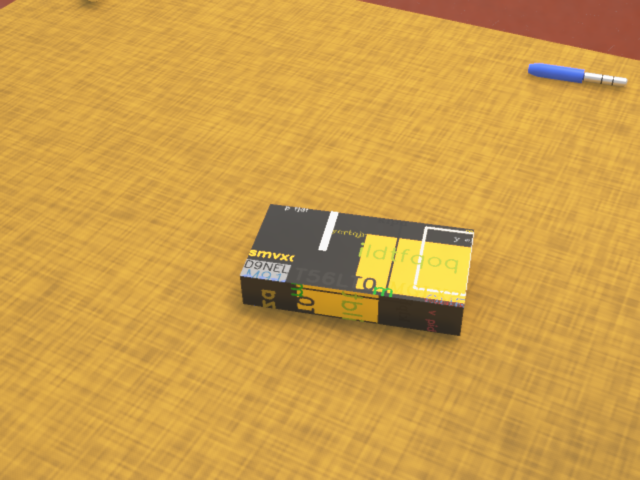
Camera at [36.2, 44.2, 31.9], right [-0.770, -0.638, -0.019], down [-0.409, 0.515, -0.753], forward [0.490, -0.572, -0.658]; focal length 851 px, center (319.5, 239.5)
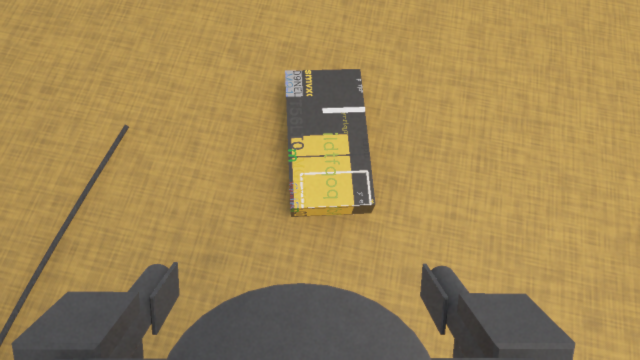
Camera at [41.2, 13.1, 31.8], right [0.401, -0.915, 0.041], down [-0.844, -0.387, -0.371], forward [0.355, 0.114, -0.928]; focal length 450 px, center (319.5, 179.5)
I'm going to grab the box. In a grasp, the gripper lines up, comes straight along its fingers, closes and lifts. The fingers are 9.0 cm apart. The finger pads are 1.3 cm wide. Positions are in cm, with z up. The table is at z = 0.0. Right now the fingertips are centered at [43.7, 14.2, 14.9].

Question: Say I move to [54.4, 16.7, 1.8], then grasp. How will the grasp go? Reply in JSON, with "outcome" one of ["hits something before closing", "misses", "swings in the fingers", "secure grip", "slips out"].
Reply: {"outcome": "secure grip"}

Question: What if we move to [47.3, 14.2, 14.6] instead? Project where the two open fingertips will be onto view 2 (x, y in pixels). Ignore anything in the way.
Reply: [226, 198] and [446, 200]

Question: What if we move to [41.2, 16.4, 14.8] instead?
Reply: [87, 319] and [339, 319]

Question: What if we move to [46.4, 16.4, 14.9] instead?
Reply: [164, 193] and [390, 196]

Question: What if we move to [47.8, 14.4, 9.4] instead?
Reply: [242, 223] and [415, 224]

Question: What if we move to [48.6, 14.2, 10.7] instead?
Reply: [250, 202] and [431, 204]

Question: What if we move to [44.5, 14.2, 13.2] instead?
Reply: [198, 268] and [416, 270]
